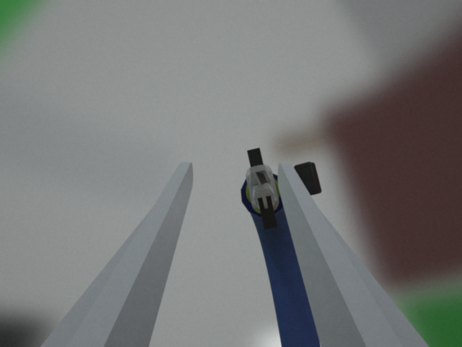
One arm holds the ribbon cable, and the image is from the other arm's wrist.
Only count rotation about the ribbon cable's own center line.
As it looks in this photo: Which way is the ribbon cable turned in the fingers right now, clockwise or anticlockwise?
anticlockwise
